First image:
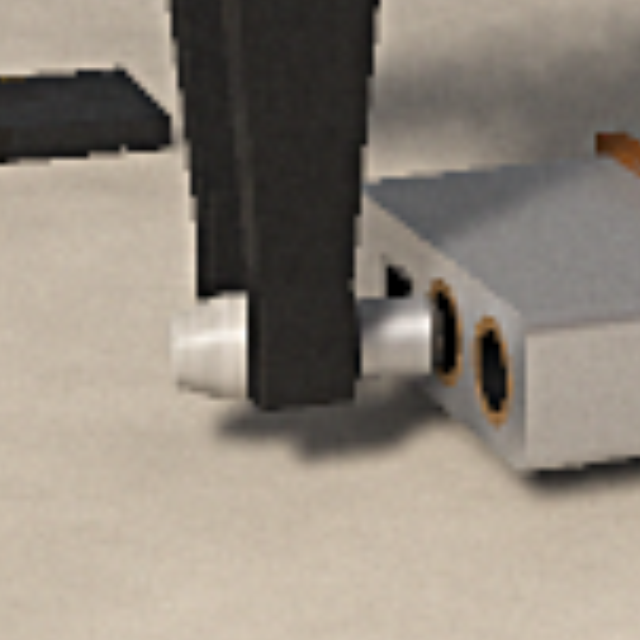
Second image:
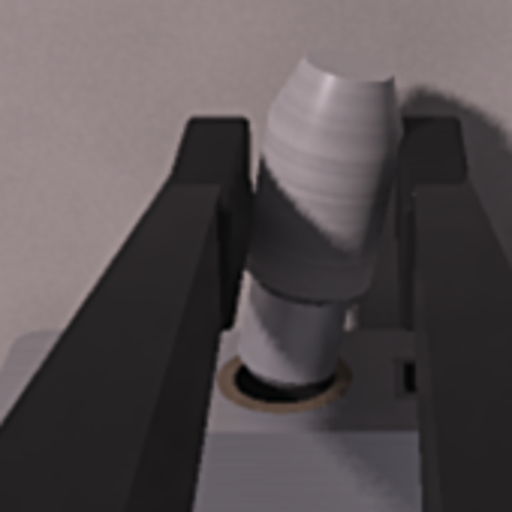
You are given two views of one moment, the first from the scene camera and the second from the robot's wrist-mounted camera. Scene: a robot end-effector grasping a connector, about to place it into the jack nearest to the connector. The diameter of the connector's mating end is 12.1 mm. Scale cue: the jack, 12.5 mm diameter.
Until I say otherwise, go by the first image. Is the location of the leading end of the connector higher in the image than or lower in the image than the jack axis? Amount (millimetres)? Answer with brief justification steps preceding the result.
Tip at (438, 334), jack at (444, 332)
Gap along the axis ≈ 1.0 mm
Pushed straight in, it lands at (444, 333)
Its miss has a component of 1.1 px down in the image
Scale that way ≈ 6.64 px/mm
Offset = 1.1 / 6.64 = 0.2 mm
Final answer: lower, 0.2 mm

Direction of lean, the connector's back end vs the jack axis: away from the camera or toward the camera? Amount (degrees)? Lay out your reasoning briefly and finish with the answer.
If it were straight, the connector would be seen about 72° from end-on
It's seen about 83° from end-on
Its back end leans 83 - 72 = 11° away from the camera, so its tip points toward the camera
Final answer: away, 11°
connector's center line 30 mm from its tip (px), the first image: (238, 347)
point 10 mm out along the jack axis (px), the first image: (381, 340)
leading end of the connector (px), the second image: (284, 369)
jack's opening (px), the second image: (284, 377)
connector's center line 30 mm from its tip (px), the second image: (332, 144)
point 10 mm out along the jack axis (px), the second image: (282, 304)
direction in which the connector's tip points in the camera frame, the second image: [-0.20, 0.91, 0.35]
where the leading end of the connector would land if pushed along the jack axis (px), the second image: (284, 376)

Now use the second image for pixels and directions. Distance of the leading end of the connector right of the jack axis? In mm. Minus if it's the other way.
0.0
